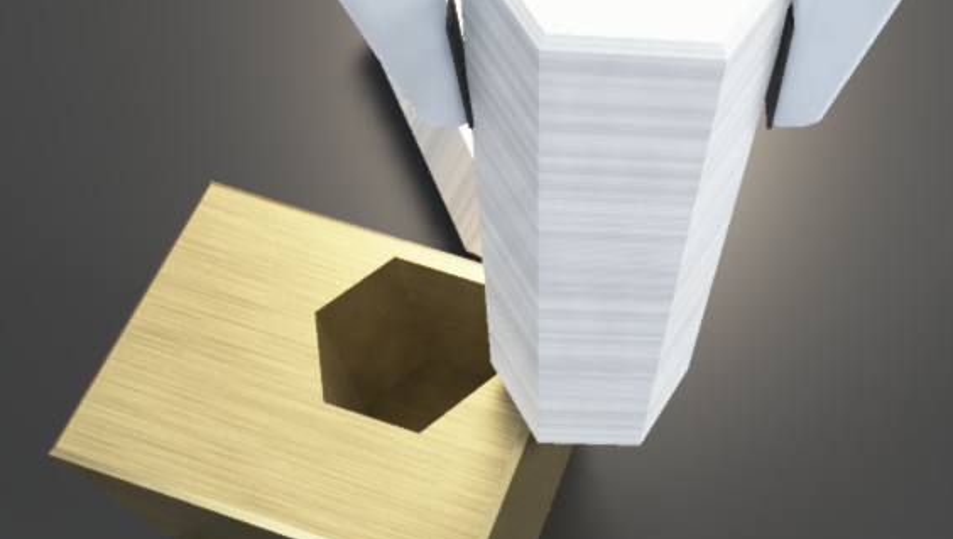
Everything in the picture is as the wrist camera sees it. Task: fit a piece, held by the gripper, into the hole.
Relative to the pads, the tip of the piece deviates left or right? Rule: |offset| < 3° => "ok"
left

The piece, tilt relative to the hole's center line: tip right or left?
left

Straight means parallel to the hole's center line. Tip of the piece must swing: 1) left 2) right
2

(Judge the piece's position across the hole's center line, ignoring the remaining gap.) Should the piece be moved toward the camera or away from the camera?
away from the camera

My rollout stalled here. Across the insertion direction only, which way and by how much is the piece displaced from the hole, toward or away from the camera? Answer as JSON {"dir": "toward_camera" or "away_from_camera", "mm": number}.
{"dir": "toward_camera", "mm": 14.9}

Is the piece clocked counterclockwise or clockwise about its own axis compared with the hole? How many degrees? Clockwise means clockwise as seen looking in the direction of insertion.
18.5° counterclockwise

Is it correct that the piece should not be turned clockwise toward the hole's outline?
No

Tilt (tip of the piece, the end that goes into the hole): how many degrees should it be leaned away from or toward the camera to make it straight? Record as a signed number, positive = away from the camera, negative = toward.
2.4°

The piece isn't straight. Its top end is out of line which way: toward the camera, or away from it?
away

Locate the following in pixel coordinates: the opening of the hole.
x=406, y=341

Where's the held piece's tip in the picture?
x=589, y=368

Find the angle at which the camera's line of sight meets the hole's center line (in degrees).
28.1

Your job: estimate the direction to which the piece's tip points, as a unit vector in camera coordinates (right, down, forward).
[-0.07, 0.44, 0.90]

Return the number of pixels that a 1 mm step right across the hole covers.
5.0

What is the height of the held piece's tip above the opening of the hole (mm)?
2.4

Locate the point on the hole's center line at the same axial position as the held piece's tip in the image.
x=404, y=336

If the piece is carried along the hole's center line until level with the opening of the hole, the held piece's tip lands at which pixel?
x=589, y=373
